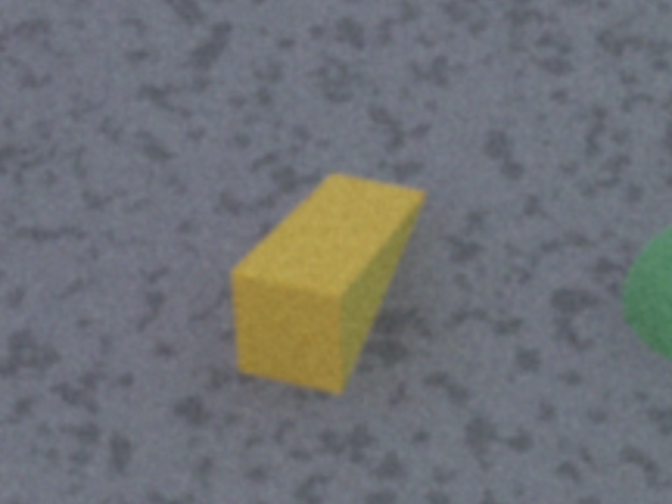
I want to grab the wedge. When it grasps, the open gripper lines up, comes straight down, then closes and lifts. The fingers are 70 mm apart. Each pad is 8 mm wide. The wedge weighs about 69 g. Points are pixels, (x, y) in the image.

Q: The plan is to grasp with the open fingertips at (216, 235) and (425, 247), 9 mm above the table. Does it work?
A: Yes.
